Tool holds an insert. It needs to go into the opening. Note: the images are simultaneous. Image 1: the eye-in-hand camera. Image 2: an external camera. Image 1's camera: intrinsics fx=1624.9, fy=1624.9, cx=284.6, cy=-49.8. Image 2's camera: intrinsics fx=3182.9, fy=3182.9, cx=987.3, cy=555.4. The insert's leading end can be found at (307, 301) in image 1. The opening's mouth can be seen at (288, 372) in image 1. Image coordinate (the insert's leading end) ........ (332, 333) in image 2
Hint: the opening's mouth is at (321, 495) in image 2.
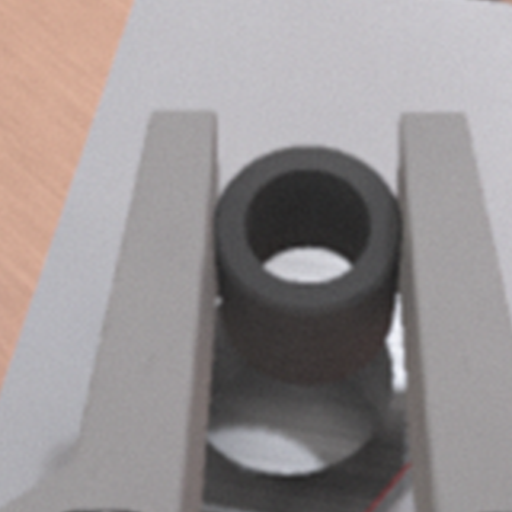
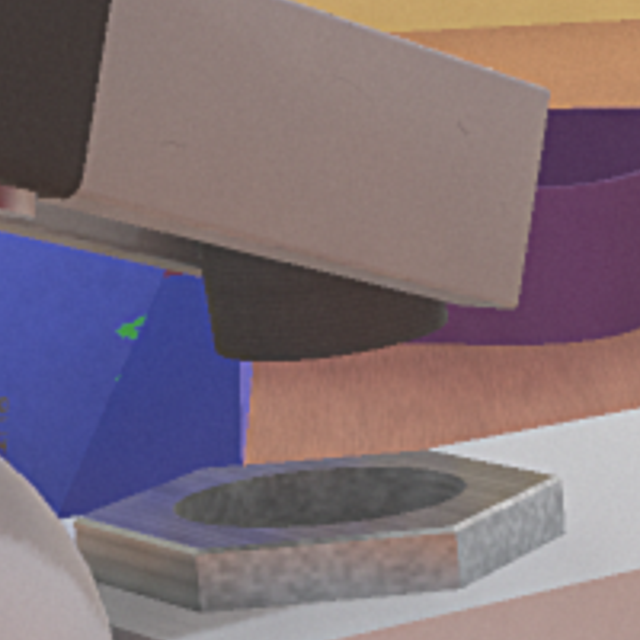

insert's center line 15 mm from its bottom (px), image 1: (307, 235)
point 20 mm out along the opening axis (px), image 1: (286, 279)
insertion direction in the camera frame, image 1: [0.01, 0.68, 0.73]
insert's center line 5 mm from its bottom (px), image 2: (323, 275)
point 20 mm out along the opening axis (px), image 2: (299, 262)
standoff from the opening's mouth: 14 mm
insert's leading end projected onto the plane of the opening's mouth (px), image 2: (347, 496)
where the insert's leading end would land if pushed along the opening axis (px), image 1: (307, 365)
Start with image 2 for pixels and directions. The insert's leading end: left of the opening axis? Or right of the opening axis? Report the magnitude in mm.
right, 2 mm
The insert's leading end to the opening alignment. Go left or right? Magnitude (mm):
left, 2 mm
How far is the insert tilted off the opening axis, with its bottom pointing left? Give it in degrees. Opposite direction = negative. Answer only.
-4
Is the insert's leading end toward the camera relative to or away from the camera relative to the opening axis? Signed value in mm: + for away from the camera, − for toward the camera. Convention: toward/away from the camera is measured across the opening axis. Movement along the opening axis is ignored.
-1
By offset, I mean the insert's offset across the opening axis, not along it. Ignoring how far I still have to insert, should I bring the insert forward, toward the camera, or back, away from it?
I should bring it back.
